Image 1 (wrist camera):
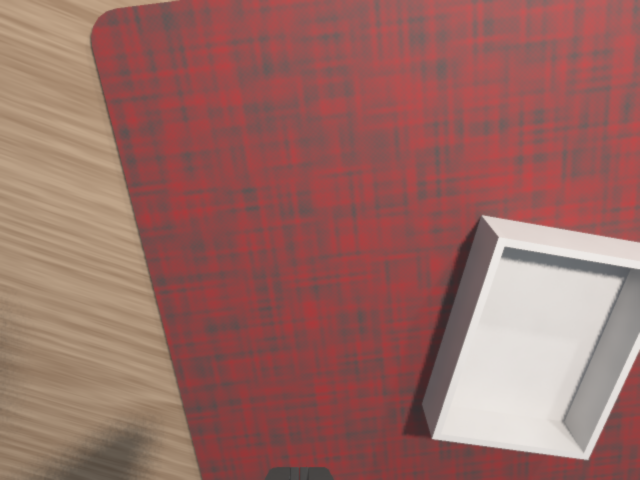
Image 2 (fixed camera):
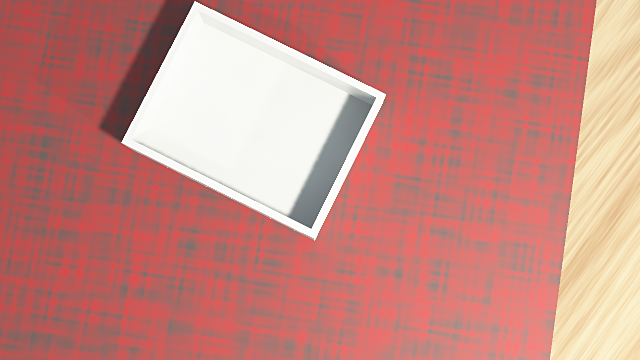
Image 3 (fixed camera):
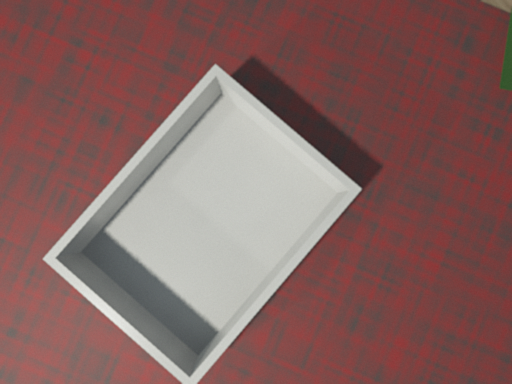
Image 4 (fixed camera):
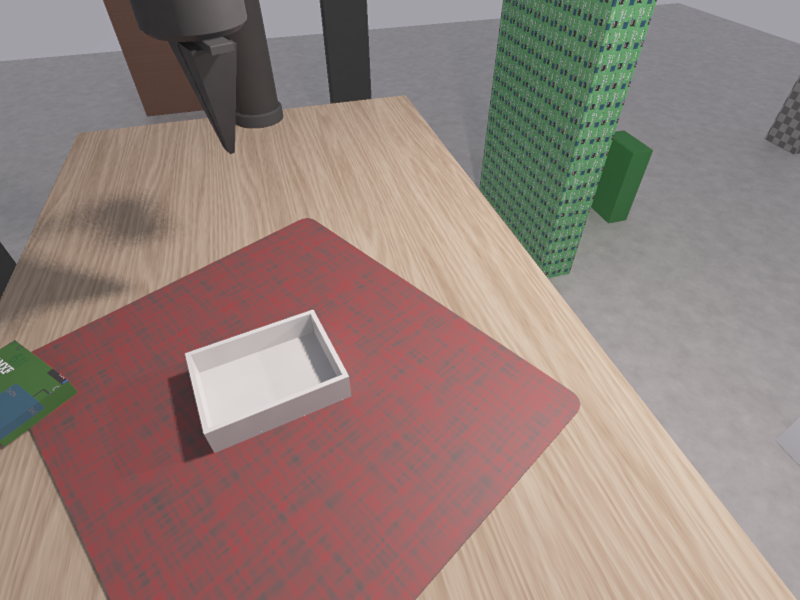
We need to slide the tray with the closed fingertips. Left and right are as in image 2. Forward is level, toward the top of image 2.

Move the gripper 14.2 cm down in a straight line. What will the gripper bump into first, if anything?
Nothing
